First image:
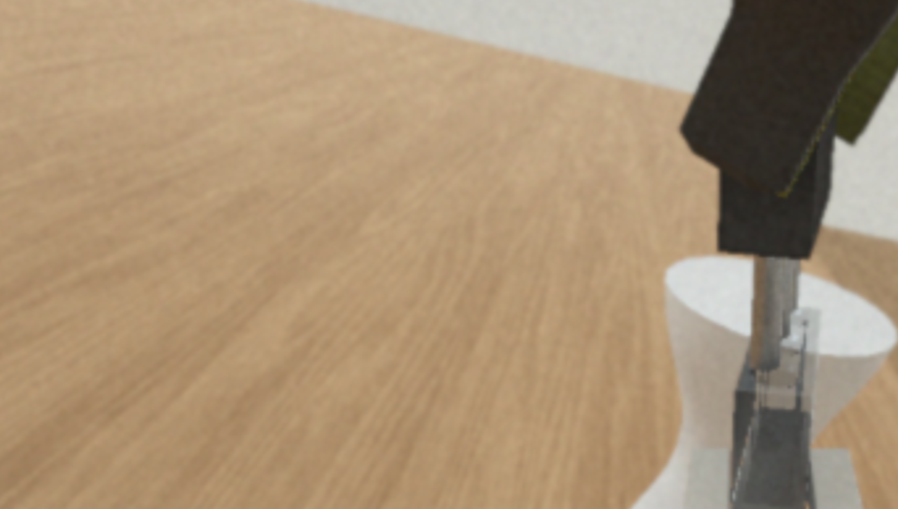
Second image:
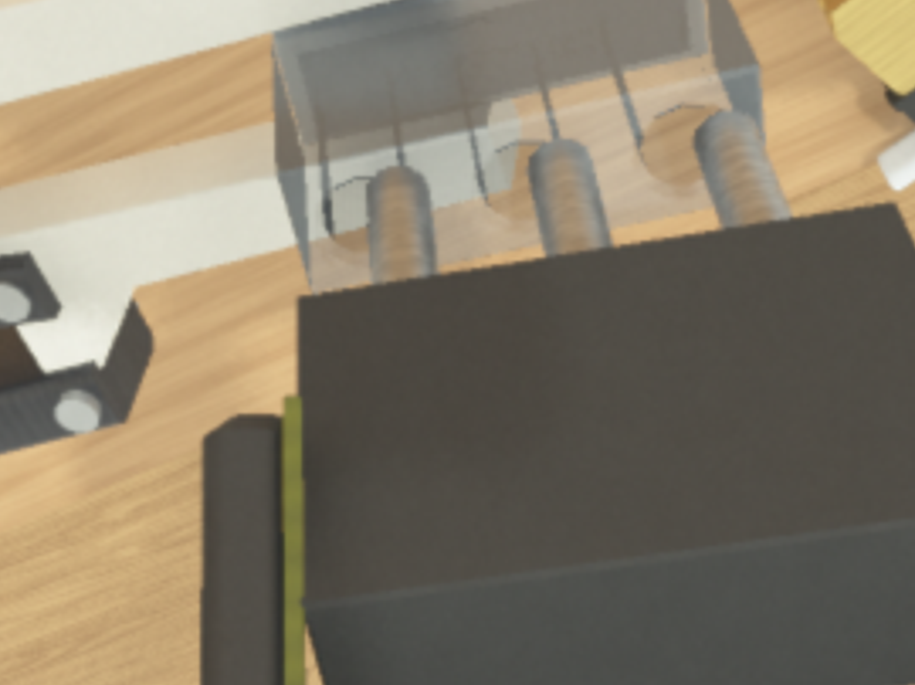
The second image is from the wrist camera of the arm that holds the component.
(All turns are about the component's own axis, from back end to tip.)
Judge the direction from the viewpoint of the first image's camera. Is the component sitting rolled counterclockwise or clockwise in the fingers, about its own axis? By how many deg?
counterclockwise, 10°
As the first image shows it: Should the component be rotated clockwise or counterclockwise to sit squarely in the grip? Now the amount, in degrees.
clockwise, 10°
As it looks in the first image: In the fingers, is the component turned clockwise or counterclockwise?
counterclockwise
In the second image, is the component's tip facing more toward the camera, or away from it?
away
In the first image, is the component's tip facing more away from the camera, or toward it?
away
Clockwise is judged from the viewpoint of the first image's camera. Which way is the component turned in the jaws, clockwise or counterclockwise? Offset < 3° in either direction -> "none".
counterclockwise
